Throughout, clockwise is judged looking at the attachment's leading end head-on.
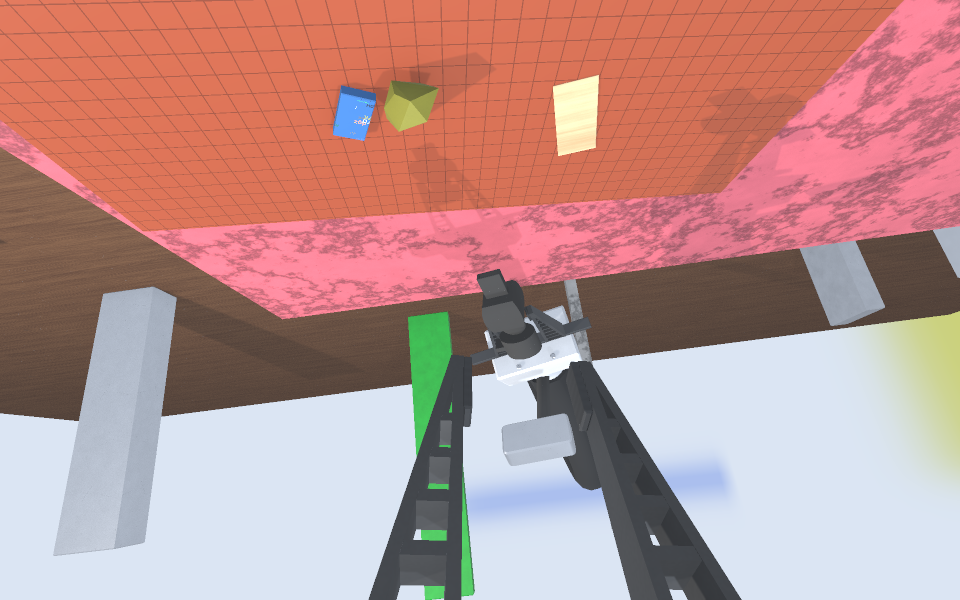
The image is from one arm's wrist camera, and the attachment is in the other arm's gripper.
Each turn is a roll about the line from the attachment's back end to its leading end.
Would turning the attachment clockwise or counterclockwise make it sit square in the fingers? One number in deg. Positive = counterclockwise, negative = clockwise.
9
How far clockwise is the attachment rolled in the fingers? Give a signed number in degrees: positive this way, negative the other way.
9
